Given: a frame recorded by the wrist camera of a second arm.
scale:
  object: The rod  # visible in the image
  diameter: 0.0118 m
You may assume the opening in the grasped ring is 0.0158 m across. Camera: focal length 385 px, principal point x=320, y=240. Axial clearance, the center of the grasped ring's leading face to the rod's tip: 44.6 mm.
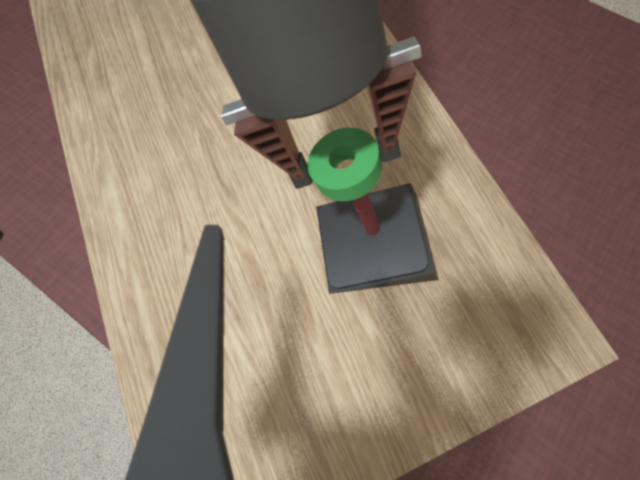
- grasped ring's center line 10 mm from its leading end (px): x=343, y=161
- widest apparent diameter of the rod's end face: 17 px
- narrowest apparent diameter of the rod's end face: 15 px
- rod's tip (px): x=362, y=202
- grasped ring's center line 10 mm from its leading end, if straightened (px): x=344, y=161
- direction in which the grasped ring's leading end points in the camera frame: [0.31, 0.39, 0.87]
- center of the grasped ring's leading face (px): x=347, y=170
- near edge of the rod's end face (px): x=364, y=209
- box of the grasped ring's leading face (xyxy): [315, 141, 382, 201]
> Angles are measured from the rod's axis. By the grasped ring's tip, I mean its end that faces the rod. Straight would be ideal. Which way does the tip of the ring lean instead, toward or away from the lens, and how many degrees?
Toward the lens, 5°
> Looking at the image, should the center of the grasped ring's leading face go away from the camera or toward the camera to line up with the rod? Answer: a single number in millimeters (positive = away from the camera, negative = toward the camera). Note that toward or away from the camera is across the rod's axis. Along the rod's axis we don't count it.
-1
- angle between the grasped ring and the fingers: 15°
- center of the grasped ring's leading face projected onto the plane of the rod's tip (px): x=360, y=201
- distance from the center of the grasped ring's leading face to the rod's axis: 1 mm
